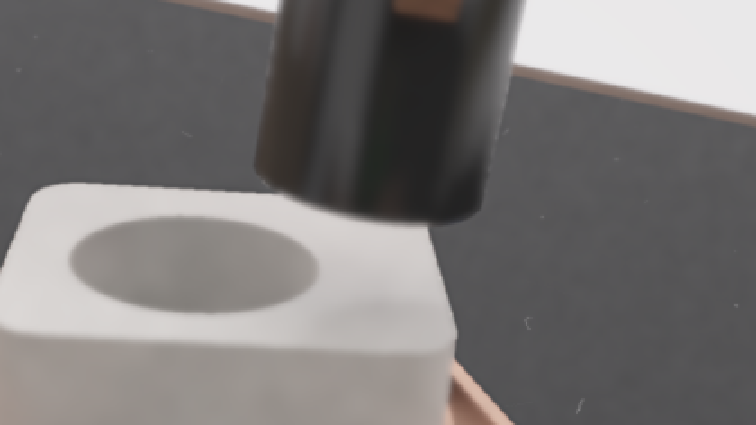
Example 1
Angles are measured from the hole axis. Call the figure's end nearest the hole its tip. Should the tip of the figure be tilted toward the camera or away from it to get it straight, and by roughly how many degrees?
Away from the camera, 2.5°
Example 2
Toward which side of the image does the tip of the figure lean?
Left
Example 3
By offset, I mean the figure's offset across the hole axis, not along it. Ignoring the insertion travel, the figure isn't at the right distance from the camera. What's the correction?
Move it farther from the camera.
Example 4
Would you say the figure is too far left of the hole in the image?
No
